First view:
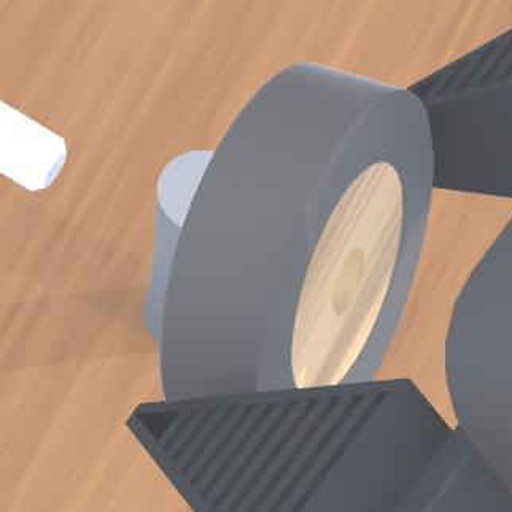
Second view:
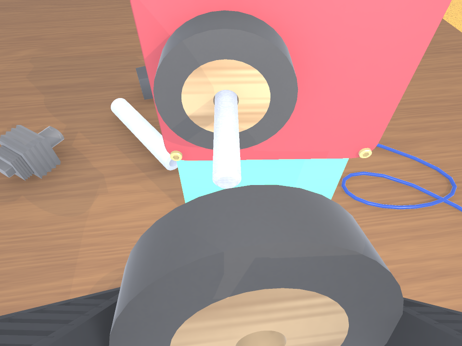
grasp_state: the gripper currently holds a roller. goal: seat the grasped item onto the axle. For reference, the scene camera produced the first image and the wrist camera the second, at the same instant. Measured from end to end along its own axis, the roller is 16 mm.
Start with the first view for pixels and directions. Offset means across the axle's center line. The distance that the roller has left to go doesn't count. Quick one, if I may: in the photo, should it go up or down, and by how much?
Down, 5.1 mm
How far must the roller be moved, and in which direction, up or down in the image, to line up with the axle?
5.1 mm down
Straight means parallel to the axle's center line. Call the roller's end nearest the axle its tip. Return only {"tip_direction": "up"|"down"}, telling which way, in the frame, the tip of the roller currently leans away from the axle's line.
{"tip_direction": "down"}
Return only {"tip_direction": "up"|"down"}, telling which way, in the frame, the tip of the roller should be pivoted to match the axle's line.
{"tip_direction": "up"}
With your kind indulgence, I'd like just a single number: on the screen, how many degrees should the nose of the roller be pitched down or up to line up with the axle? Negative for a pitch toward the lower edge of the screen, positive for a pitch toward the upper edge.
+12°
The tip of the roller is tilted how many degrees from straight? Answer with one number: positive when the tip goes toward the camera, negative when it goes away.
-13°
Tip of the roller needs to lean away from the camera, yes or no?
No
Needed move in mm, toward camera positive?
0.8 mm
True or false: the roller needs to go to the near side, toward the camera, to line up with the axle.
True
